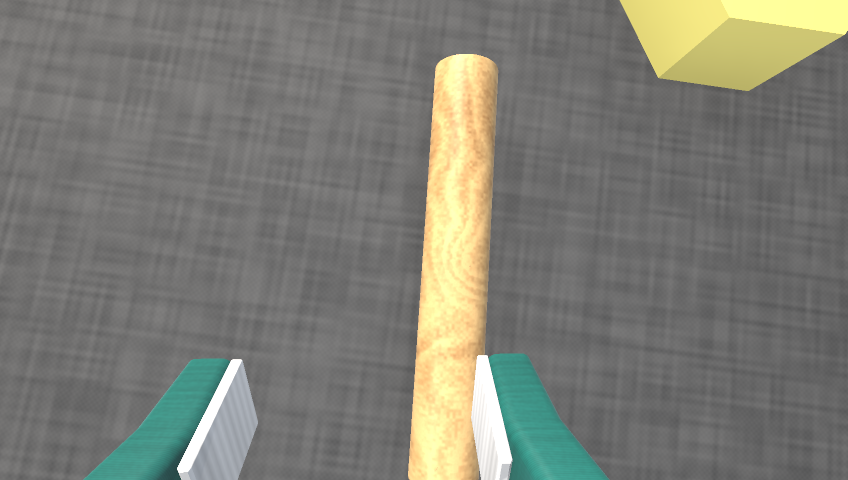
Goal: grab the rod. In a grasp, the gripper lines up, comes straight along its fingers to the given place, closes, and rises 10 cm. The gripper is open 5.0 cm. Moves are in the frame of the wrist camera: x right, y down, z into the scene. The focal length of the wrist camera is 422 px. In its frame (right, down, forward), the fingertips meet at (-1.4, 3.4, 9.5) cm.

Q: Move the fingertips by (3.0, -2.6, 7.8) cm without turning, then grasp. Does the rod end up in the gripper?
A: Yes

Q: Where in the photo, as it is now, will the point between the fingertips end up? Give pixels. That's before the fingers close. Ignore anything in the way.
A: (464, 259)
